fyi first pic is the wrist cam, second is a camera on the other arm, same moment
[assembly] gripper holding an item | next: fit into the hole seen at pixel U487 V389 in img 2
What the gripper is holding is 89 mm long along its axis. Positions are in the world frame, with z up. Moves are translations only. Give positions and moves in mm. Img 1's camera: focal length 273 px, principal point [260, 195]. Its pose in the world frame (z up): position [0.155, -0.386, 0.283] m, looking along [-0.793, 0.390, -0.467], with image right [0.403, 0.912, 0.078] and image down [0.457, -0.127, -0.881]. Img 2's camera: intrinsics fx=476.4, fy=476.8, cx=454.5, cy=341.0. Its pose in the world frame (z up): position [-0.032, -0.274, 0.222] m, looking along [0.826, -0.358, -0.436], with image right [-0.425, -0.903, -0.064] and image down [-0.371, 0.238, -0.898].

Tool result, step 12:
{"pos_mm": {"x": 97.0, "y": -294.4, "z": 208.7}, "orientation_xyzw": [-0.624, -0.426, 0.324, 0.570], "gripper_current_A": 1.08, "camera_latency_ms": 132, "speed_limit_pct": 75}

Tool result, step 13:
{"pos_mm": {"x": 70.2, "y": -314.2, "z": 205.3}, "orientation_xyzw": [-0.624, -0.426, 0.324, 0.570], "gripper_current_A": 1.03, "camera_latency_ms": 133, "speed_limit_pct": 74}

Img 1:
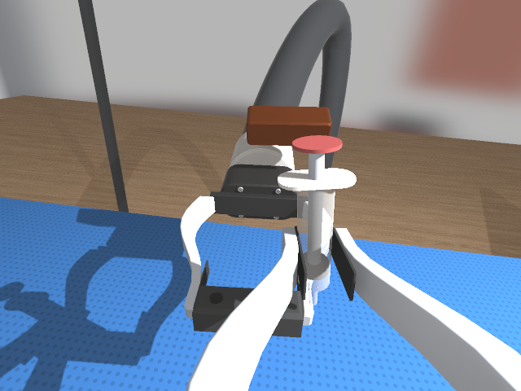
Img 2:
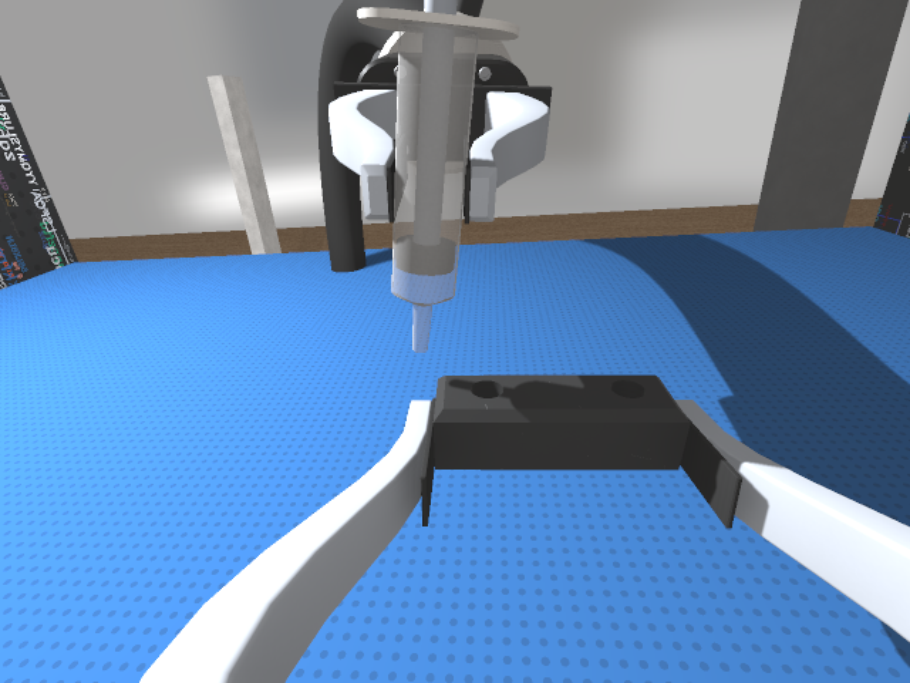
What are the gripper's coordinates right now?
{"x": 70.2, "y": -314.2, "z": 205.3}
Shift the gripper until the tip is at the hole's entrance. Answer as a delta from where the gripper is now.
{"x": -13.6, "y": -12.6, "z": -9.2}
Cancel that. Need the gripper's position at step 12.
{"x": 97.0, "y": -294.4, "z": 208.7}
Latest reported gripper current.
1.03 A
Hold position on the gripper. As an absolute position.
{"x": 70.2, "y": -314.2, "z": 205.3}
